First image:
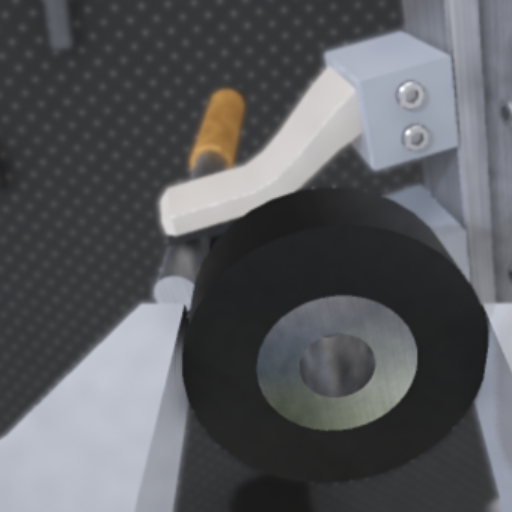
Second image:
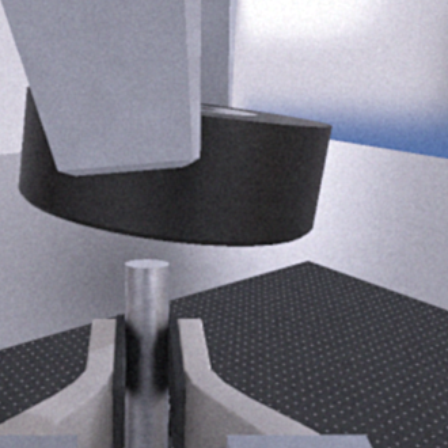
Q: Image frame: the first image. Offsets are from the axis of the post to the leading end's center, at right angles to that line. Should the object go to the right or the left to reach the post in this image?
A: The left
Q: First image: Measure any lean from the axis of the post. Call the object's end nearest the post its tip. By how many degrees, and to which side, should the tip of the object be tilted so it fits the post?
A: 3° to the right
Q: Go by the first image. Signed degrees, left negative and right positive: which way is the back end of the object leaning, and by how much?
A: +3°
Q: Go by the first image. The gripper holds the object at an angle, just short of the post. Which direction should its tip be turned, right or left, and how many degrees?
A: Right, 3 degrees
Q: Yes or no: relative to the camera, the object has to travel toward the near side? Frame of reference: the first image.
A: No
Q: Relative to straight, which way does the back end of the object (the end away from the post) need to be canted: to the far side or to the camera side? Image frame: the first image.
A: Far side
